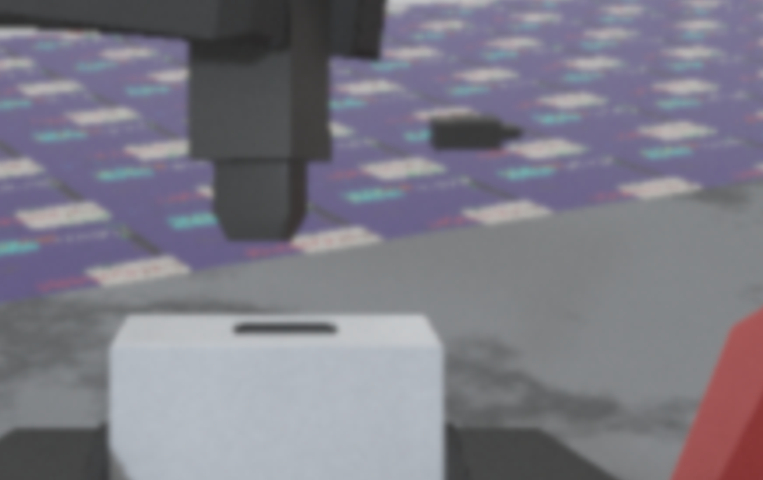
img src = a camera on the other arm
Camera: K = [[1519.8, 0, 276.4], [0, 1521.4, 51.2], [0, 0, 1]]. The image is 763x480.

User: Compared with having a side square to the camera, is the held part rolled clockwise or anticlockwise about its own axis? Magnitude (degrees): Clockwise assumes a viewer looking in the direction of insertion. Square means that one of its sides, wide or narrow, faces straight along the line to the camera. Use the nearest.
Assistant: Clockwise, 24.1 deg
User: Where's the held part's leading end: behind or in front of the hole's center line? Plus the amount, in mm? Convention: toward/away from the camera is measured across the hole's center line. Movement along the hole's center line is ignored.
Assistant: In front, 2 mm
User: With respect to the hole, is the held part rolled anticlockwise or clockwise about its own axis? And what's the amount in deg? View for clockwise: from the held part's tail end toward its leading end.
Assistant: Clockwise, 23.5 deg
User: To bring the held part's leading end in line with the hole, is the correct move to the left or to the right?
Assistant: Right
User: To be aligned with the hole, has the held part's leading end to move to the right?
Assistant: Yes
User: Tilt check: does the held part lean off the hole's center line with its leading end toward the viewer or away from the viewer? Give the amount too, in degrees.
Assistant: Toward, 7.1 deg
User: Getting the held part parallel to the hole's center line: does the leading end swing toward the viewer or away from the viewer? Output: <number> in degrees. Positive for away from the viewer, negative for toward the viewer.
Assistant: 7.1
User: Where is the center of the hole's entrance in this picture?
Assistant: (285, 328)
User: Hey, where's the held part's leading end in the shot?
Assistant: (260, 242)
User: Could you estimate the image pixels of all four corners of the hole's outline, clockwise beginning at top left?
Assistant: (237, 323), (333, 323), (335, 334), (235, 334)
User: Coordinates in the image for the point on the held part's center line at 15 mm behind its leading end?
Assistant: (260, 74)
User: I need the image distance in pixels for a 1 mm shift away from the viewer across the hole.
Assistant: 2.0
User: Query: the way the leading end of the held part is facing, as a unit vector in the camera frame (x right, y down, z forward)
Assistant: [0.00, 0.99, -0.13]
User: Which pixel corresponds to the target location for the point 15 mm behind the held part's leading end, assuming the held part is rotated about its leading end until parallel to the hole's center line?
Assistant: (260, 73)
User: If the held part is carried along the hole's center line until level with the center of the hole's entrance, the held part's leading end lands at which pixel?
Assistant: (260, 332)
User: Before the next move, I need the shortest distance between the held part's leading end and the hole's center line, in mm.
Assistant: 3 mm
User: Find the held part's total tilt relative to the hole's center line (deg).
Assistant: 7.1 deg
